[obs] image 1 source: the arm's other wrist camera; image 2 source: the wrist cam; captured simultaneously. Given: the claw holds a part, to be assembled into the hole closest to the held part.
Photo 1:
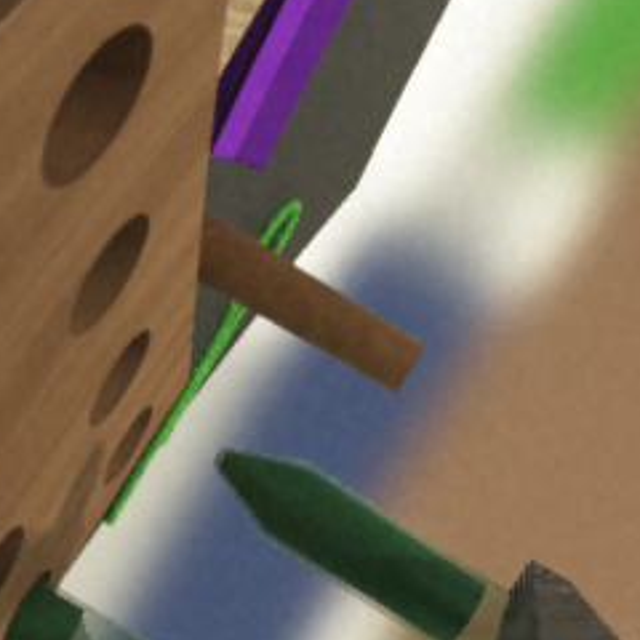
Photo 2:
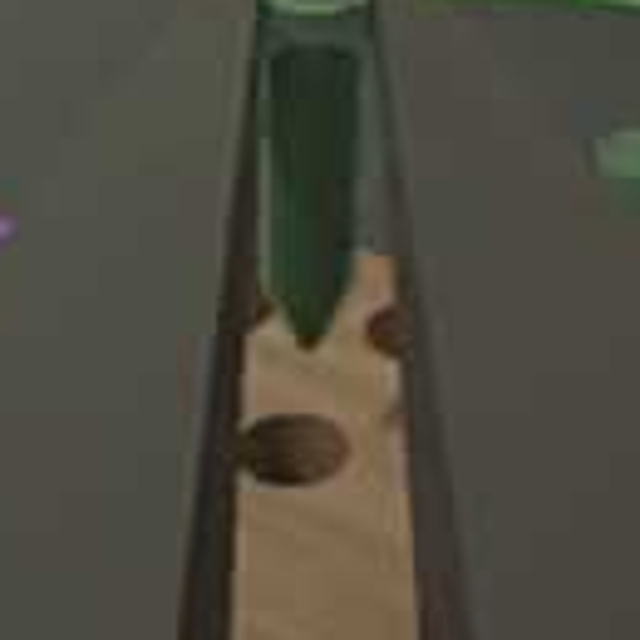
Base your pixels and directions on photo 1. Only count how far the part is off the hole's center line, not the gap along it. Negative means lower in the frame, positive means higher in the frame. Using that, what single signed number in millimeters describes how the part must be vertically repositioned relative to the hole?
+2.5 mm

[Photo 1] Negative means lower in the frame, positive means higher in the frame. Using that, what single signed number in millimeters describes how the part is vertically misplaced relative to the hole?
-2.5 mm

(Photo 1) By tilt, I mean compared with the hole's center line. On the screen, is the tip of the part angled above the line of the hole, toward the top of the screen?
Yes
